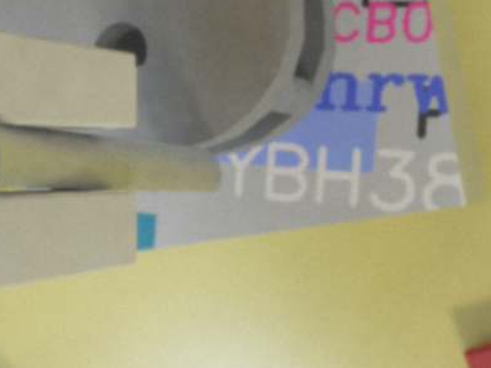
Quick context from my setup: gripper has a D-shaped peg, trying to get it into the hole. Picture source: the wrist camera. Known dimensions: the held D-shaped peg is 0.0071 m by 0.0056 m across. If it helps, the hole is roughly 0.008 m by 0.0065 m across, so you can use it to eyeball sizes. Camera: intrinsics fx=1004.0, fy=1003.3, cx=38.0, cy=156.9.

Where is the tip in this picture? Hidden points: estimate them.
[196, 175]

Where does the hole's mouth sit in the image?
[119, 52]

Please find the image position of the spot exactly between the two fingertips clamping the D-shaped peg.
[111, 159]

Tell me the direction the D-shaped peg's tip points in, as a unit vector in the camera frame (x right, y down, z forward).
[0.52, 0.04, 0.85]

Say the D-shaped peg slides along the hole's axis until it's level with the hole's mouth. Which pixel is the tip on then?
[203, 175]

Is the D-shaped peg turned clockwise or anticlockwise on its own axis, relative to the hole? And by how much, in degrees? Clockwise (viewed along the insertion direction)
Clockwise, 10°

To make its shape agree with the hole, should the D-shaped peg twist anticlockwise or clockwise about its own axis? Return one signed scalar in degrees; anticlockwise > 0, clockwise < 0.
10

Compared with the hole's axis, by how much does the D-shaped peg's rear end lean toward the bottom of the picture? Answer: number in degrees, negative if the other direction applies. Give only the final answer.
-1

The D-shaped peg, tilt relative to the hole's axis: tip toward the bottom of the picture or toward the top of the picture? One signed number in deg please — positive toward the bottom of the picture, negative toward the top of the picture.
1

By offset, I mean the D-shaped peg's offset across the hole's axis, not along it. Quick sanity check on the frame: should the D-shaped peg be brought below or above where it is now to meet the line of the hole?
Above

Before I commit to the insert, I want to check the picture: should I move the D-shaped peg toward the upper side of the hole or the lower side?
Move it toward the upper side in the picture.

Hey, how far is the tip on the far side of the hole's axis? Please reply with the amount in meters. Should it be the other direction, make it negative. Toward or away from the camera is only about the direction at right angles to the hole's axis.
-0.0142

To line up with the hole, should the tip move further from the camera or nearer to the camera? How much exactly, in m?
Further, 0.0142 m

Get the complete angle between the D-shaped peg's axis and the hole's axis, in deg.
1°
